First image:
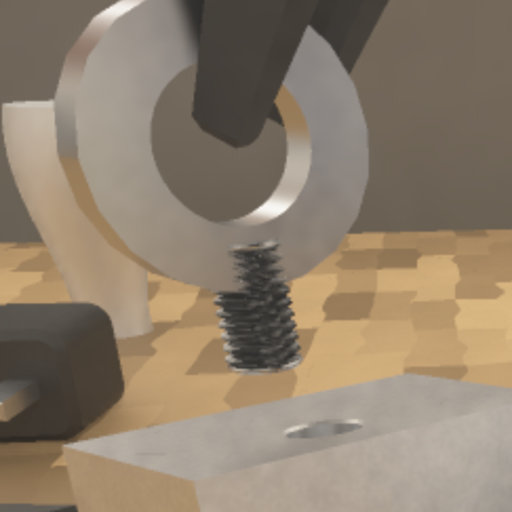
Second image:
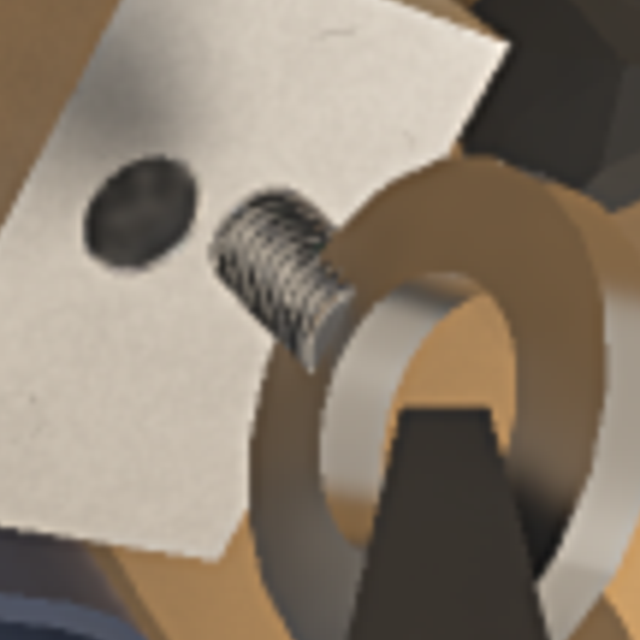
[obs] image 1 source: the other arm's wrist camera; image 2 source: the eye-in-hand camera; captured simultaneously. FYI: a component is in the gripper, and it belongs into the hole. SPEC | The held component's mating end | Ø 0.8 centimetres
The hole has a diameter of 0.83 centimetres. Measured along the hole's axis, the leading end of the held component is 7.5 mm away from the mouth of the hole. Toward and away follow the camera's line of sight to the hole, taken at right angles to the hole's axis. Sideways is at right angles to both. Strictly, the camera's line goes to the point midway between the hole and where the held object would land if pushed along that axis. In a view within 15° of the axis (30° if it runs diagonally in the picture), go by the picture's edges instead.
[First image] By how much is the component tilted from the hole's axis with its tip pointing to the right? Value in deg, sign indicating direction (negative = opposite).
-1

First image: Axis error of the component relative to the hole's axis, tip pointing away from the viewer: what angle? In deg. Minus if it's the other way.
+5

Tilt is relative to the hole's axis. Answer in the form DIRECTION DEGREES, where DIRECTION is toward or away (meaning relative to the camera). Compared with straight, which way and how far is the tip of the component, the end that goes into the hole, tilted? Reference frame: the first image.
away 5

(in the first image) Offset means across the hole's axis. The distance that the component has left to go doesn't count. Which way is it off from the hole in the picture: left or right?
Left

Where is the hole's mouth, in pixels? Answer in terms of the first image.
(323, 428)

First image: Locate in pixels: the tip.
(265, 365)

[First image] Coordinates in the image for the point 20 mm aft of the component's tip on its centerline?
(230, 181)

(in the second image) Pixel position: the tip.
(264, 239)

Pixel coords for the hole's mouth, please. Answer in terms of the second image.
(144, 216)

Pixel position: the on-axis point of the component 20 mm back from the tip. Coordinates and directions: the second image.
(412, 390)

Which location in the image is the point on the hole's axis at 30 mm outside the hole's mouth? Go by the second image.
(380, 469)

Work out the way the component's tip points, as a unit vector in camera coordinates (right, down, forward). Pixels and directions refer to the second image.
[-0.49, -0.44, 0.76]

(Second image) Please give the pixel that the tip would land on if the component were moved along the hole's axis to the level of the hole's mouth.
(209, 183)

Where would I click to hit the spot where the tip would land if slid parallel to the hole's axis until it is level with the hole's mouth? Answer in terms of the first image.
(279, 431)
